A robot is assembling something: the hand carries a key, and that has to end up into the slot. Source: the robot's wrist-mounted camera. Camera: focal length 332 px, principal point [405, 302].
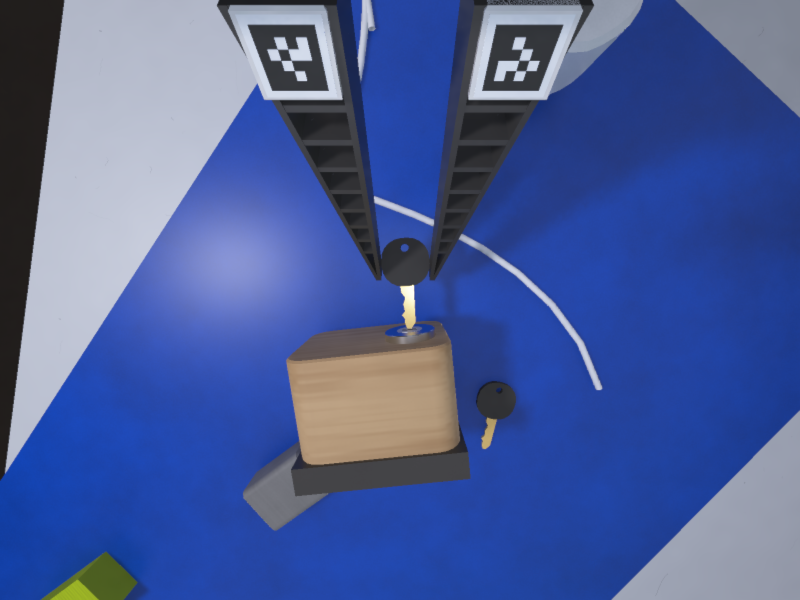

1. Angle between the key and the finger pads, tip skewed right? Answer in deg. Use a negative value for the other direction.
3
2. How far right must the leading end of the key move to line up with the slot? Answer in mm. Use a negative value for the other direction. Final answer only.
0
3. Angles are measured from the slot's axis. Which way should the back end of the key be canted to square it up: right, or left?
It should be canted left.
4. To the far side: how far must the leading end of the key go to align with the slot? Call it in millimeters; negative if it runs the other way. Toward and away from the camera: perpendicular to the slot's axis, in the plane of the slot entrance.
-2
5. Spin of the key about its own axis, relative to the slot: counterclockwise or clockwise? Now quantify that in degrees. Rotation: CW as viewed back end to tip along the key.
Hard to tell from this view: somewhere between 11 degrees clockwise and 25 degrees counterclockwise. I'd look again from closer, or from another side.
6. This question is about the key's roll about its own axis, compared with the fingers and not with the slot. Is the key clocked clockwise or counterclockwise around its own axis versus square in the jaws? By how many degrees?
Hard to tell from this view: probably between 20 degrees clockwise and 16 degrees counterclockwise. A closer look or another angle would help.
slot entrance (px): [409, 329]
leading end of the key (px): [409, 328]
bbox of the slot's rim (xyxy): [402, 328, 416, 330]
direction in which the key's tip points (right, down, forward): [0.06, 1.00, 0.05]
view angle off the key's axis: 82 degrees
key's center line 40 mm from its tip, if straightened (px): [400, 247]
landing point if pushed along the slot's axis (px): [409, 328]
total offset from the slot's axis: 2 mm
